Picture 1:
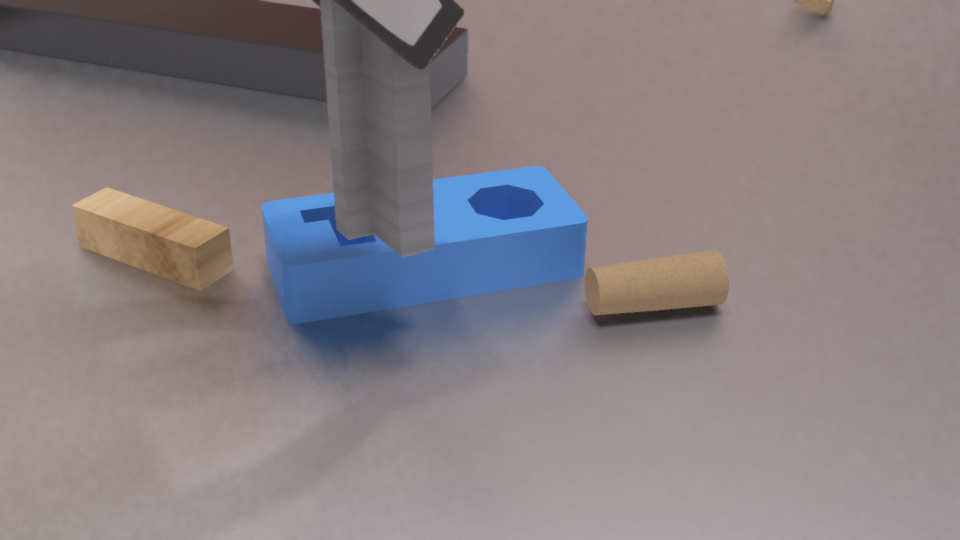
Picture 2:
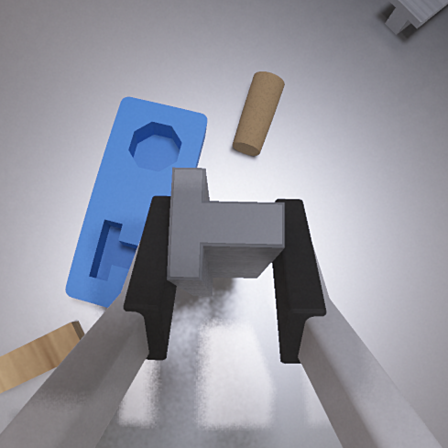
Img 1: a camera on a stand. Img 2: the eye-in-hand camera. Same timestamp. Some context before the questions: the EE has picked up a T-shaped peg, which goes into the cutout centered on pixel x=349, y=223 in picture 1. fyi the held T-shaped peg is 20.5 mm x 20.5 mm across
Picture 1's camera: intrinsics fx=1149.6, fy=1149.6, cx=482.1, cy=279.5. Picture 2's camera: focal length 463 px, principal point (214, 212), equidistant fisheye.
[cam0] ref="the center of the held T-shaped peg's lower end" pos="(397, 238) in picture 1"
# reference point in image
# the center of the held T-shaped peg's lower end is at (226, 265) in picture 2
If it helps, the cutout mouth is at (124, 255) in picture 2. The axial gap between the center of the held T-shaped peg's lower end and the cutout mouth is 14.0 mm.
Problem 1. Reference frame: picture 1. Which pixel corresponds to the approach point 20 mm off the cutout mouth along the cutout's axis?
(345, 151)
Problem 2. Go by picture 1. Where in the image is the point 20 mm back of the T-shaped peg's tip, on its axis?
(393, 153)
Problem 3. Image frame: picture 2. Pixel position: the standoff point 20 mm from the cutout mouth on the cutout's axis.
(116, 248)
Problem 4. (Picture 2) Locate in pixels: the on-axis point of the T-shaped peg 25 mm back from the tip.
(226, 255)
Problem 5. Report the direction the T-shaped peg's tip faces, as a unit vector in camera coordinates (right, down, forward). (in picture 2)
[0.02, 0.22, 0.98]
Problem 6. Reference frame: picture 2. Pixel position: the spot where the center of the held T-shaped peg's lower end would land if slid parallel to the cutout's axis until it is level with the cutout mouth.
(222, 268)
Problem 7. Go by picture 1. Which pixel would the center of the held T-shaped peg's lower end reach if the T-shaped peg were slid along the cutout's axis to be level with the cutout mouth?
(398, 291)
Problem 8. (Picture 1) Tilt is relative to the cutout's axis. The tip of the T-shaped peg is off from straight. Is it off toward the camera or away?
toward
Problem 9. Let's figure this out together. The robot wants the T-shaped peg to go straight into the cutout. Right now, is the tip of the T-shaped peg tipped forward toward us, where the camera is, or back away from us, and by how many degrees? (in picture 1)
Forward toward us, 5 degrees.
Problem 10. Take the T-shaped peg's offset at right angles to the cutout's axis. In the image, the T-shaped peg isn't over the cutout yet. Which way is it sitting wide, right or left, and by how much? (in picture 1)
Right, 11.3 mm
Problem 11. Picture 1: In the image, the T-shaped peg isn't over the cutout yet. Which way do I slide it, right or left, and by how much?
Left, 11.3 mm
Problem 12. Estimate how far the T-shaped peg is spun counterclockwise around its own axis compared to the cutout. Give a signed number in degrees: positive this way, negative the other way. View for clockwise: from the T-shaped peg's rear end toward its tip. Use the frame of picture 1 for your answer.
12
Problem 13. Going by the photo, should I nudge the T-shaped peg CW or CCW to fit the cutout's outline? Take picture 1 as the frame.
Nudge it 12° CW.
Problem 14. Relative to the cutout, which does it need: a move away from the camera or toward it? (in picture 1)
away
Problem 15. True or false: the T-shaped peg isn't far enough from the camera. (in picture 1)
True
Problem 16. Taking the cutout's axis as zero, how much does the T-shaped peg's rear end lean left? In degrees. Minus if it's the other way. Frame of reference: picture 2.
5
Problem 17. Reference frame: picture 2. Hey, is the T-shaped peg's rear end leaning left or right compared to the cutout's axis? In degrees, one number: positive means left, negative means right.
5
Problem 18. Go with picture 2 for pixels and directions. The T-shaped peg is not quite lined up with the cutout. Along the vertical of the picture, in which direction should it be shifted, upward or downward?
Upward
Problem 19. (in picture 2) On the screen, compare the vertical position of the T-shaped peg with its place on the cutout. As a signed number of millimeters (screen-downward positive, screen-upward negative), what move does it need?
-4.4 mm
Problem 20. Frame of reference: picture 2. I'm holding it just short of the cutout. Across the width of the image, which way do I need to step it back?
To the left.
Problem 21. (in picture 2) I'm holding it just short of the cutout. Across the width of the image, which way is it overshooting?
To the right.
